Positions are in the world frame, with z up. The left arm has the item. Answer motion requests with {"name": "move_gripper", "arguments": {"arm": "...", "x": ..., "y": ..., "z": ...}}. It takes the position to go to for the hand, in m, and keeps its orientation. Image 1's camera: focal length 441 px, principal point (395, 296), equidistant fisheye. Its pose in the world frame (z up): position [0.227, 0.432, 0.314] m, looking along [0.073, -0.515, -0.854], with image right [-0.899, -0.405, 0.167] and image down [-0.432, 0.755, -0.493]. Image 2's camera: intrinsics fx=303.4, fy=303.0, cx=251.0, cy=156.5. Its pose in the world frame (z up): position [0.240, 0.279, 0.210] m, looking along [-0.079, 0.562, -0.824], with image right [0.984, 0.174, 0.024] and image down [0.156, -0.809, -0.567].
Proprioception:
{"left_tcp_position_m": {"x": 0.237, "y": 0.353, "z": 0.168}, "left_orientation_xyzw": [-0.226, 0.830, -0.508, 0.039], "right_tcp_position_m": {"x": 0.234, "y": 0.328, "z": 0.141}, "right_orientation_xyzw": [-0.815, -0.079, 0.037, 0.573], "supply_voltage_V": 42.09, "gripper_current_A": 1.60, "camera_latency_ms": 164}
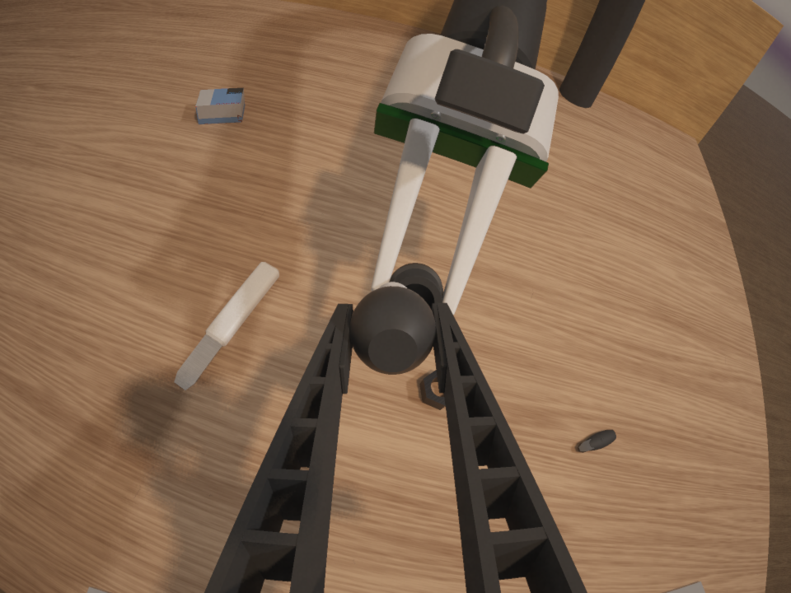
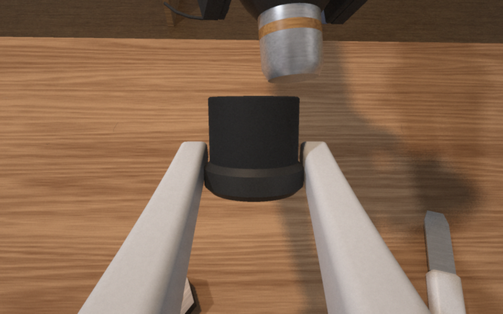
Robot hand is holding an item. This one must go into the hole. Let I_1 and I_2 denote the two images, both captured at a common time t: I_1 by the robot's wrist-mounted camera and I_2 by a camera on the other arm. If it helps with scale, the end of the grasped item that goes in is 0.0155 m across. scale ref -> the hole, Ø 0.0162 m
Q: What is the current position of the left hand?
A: {"x": 0.237, "y": 0.353, "z": 0.168}
